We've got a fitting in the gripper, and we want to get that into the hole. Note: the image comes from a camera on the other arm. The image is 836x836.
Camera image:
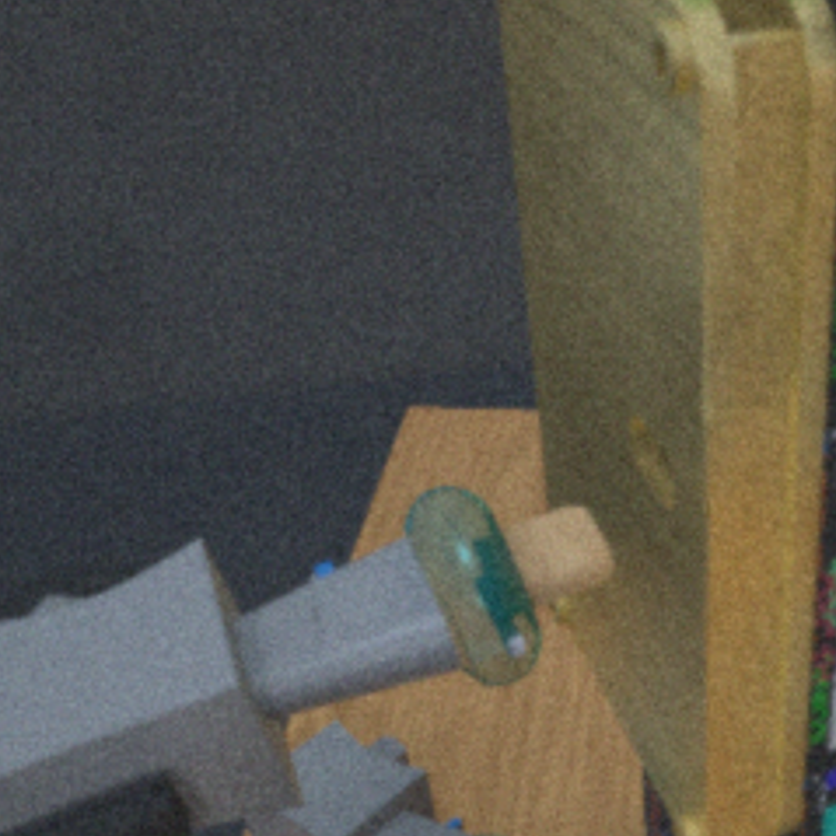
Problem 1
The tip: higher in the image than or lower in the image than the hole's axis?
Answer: Lower
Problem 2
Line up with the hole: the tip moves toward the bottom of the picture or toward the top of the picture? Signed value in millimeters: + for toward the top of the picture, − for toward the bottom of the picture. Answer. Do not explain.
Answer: 8
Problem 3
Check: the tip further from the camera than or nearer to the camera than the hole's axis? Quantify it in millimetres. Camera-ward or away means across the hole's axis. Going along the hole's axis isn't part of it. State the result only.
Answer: 5 mm further
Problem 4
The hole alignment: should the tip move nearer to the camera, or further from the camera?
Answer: Nearer
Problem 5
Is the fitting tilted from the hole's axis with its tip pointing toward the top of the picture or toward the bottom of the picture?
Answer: Up
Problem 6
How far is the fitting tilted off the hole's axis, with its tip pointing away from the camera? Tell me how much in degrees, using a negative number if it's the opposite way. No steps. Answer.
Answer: -5.3
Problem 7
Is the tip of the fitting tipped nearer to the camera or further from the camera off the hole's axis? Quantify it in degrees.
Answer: 5.3° nearer
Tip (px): [597, 538]
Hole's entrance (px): [652, 461]
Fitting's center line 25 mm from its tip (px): [407, 610]
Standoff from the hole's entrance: 8 mm
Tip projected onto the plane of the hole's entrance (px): [657, 524]
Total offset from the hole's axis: 9 mm
